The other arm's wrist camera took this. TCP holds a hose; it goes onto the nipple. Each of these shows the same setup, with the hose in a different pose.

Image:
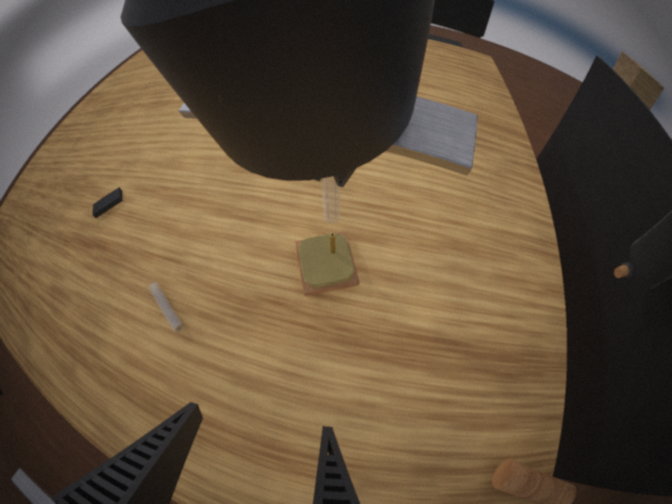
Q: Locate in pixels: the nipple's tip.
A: (332, 234)

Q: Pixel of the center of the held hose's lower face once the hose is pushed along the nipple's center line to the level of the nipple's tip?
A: (332, 234)

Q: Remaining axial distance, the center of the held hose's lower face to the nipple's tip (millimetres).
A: 22.5 mm

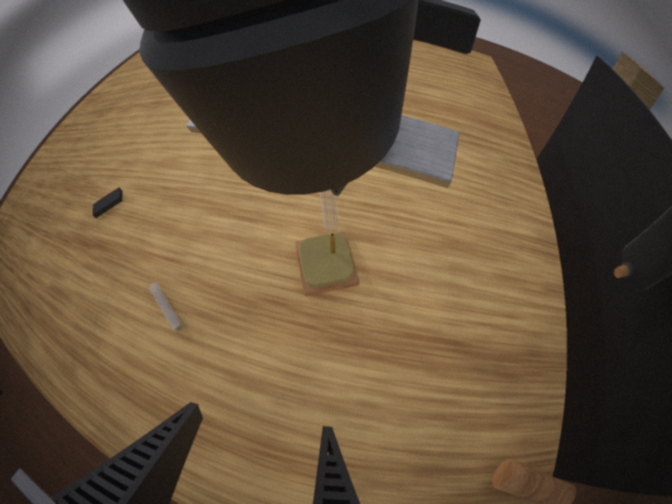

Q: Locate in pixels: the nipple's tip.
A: (332, 234)

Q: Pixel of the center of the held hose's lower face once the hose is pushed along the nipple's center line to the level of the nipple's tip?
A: (331, 233)

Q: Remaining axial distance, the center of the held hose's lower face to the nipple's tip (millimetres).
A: 10.8 mm

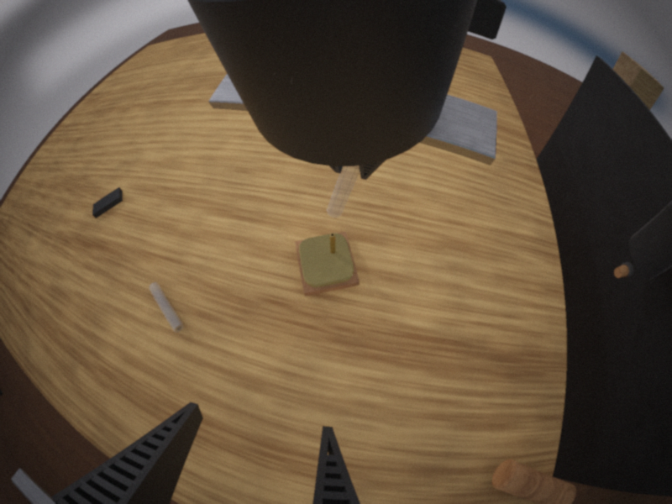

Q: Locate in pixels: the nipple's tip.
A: (332, 234)

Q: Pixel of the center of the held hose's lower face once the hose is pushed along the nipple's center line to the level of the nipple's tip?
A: (334, 229)

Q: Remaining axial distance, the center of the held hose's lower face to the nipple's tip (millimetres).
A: 22.6 mm
